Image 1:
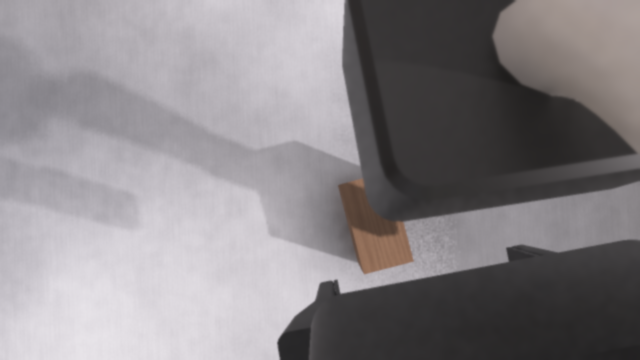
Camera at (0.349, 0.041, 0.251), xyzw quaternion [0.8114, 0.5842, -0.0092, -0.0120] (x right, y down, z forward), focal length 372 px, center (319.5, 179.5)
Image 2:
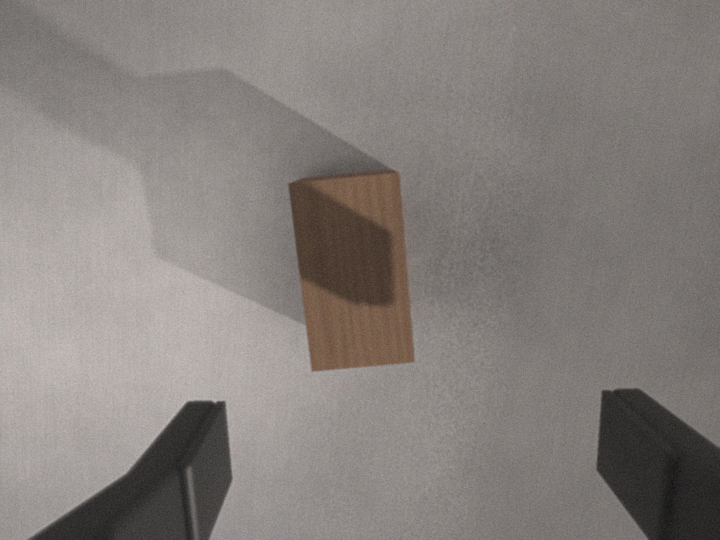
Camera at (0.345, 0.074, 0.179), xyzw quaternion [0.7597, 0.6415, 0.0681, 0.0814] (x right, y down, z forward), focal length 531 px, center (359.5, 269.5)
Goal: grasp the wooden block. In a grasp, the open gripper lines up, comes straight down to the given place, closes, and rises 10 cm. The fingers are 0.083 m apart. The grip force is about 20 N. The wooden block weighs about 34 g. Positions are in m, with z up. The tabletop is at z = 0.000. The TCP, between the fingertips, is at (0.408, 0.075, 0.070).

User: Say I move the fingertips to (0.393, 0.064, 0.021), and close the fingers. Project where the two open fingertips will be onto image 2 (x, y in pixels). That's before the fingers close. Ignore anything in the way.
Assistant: (221, 322) and (488, 314)

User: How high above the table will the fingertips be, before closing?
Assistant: 0.021 m

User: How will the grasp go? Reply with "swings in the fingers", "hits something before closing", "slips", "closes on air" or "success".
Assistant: success
